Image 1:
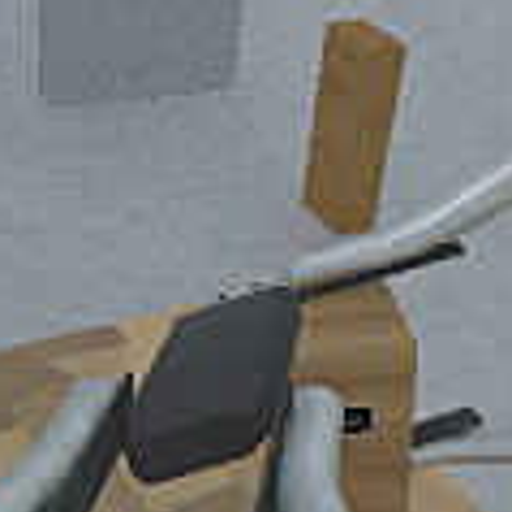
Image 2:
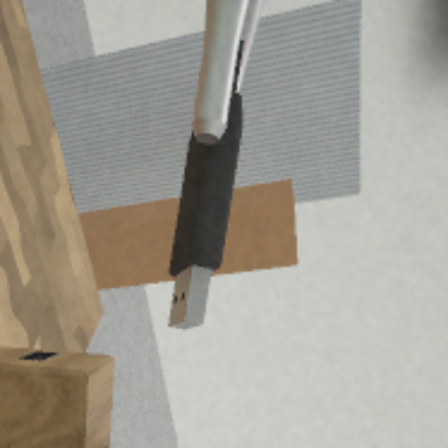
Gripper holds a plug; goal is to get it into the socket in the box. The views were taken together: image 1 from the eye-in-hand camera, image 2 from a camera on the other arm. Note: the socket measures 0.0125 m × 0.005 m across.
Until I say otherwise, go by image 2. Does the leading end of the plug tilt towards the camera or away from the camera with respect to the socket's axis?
Towards

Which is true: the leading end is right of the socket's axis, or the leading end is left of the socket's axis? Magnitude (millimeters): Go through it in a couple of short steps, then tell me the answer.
Leading end at (185, 325), socket at (39, 356)
Gap along the axis ≈ 7.1 mm
Pushed straight in, it lands at (182, 357)
Its miss has a component of 143.0 px right
Scale that way ≈ 4.73 px/mm
Offset = 143.0 / 4.73 = 30.2 mm
Final answer: Right, 30.2 mm

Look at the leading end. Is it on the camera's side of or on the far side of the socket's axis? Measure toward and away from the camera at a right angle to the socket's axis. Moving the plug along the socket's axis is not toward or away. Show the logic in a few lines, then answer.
Image 2: leading end at (185, 325), socket at (39, 356)
Image 1: leading end at (249, 291), socket at (335, 422)
Let g be the gap along the axis, d the offset away from image 2's camera, and s the offset to the right in image 2
s ≈ 30.2 mm
In image 2 it looks 7.9 mm out along the axis: 0.99 g + 0.13 d - 0.02 s = 7.9
In image 1 it looks -6.2 mm across the axis (right is positive): -0.99 d + 0.12 s = -6.2
Solving: g = 7.3 mm, d = 9.9 mm
Final answer: Far side

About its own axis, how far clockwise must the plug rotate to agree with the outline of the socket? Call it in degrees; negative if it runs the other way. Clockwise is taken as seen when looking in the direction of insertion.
21

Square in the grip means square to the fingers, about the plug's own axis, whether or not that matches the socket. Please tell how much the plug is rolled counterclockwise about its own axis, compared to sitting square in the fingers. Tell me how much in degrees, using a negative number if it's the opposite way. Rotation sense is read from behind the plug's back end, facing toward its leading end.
21
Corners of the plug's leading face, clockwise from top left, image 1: (207, 290), (281, 266), (291, 293), (218, 316)
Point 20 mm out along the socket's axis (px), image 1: (357, 489)
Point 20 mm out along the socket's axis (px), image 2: (41, 254)
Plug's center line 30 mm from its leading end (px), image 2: (205, 190)
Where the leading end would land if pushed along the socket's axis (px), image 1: (244, 273)

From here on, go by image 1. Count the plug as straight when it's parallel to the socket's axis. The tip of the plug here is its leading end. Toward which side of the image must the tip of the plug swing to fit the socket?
Left
